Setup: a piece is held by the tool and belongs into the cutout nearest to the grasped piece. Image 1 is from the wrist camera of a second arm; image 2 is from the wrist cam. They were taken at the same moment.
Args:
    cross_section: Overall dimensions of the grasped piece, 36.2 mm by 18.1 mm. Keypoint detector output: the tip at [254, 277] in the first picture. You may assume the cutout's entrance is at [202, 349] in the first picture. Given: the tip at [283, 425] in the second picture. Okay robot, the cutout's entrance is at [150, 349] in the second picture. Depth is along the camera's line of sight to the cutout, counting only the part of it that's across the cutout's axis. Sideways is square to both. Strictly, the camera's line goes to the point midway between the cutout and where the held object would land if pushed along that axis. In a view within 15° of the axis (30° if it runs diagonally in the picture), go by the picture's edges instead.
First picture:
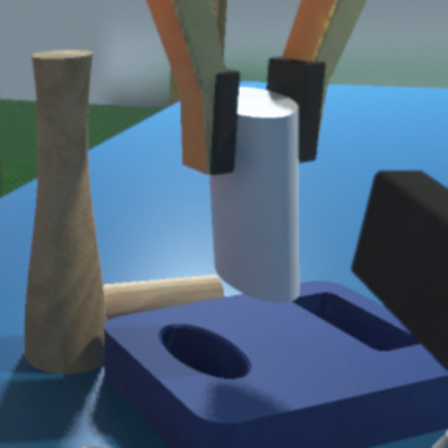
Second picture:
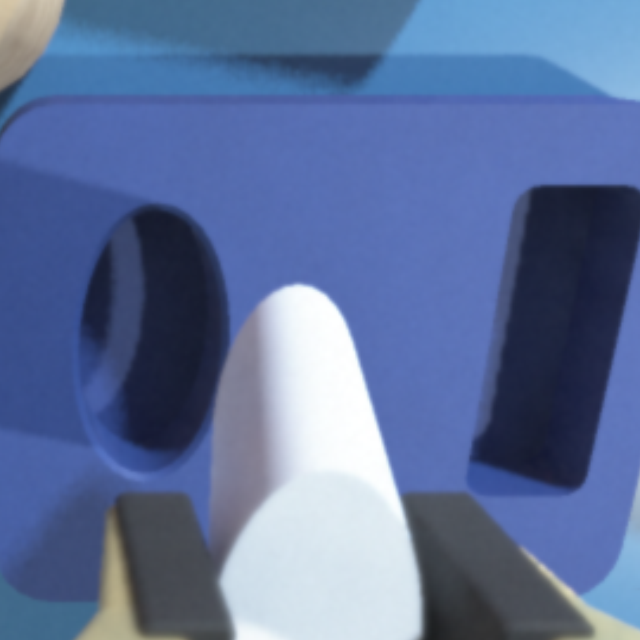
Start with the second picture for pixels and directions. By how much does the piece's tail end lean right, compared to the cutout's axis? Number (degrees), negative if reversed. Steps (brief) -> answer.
Tip at [283, 425]
50 mm back along its center line: [303, 612]
If it were straight, that would be at [389, 592]
The difference has a component of 85.7 px left
At about 11.07 px/mm, that's 85.7 / 11.07 = 7.7 mm
Its tail end leans asin(7.7 / 50) = 9° that way, so its tip points right
Answer: -9
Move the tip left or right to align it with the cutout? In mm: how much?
left, 11.2 mm
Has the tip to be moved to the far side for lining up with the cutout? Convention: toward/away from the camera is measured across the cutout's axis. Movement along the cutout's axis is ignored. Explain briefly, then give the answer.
The second picture: tip at [283, 425], cutout at [150, 349]
The first picture: tip at [254, 277], cutout at [202, 349]
Let g be the gap along the axis, d the offset away from the second picture's camera, and s the offset to the right in the second picture
s ≈ 11.2 mm
In the second picture it looks 15.5 mm out along the axis: 0.26 g + 0.96 d - 0.11 s = 15.5
In the first picture it looks 24.3 mm out along the axis: 0.89 g - 0.21 d + 0.41 s = 24.3
Solving: g = 24.7 mm, d = 10.7 mm
Answer: no
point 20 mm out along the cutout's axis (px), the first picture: [206, 294]
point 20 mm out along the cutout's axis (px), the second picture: [165, 387]
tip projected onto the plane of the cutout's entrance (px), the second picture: [251, 374]
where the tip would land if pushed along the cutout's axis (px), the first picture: [249, 346]
